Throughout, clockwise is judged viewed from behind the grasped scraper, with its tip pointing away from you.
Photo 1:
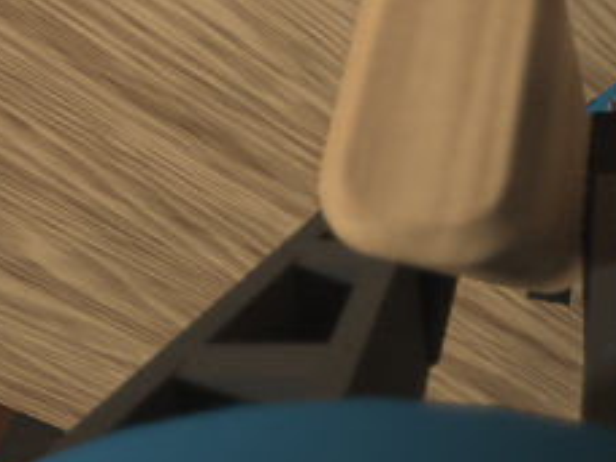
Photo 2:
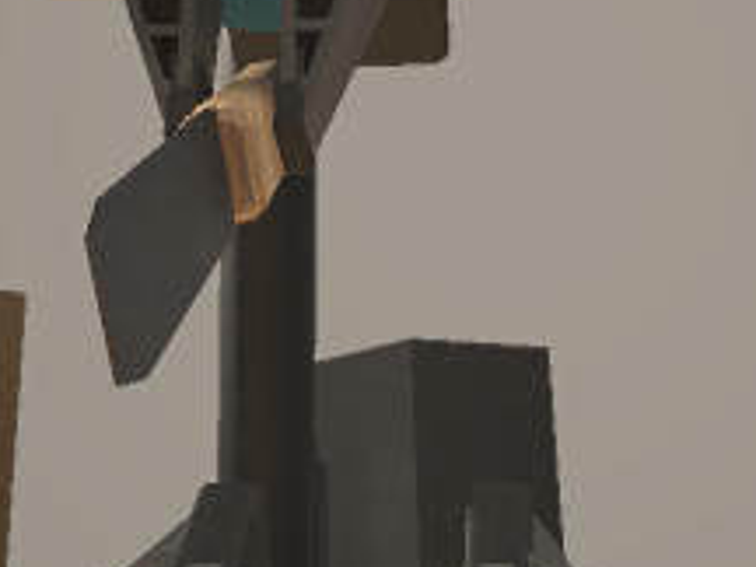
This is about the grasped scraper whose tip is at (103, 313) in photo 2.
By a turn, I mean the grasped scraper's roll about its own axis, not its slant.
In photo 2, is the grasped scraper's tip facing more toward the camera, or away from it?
Toward
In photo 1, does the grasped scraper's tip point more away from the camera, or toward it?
Away
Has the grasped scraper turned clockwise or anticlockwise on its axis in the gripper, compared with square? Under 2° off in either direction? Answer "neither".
Clockwise
